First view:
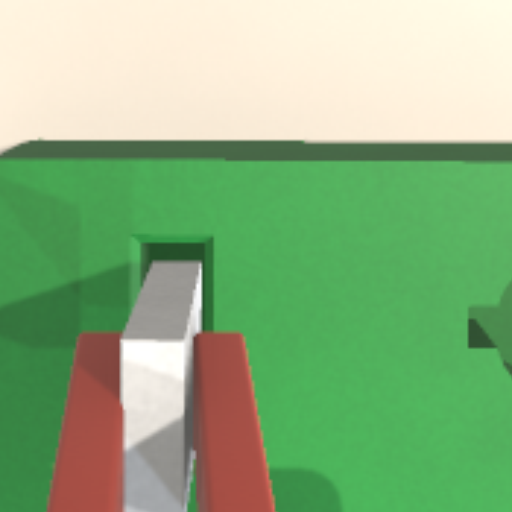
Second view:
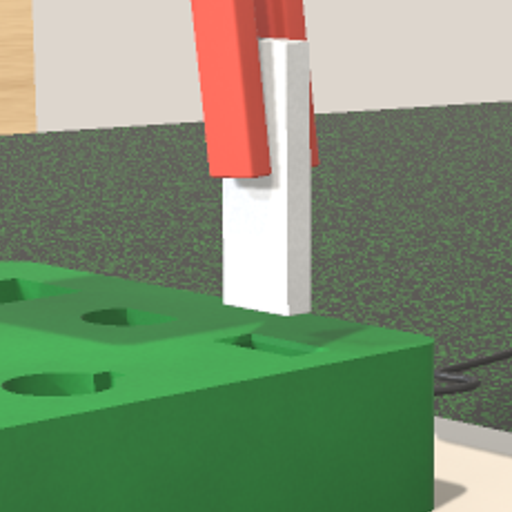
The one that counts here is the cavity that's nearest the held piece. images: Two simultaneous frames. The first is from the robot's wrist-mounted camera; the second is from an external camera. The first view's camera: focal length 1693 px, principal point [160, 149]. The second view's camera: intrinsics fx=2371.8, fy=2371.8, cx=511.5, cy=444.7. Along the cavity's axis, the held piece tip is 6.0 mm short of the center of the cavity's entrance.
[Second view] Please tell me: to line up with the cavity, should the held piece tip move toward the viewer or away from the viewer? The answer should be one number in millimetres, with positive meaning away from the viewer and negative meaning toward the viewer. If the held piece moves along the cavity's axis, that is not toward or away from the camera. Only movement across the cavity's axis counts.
+1
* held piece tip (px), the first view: [176, 334]
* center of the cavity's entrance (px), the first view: [171, 323]
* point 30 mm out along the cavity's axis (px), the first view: [157, 384]
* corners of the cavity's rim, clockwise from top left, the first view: [139, 243], [204, 244], [203, 402], [139, 402]
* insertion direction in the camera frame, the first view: [0.05, -0.08, 1.00]
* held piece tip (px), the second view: [266, 308]
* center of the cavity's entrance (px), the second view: [271, 344]
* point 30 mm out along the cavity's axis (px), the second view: [268, 158]
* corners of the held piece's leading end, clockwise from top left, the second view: [224, 304], [246, 300], [310, 312], [287, 316]
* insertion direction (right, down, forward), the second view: [-0.01, 0.97, 0.23]
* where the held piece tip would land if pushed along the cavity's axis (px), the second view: [267, 345]
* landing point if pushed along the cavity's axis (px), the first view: [179, 323]
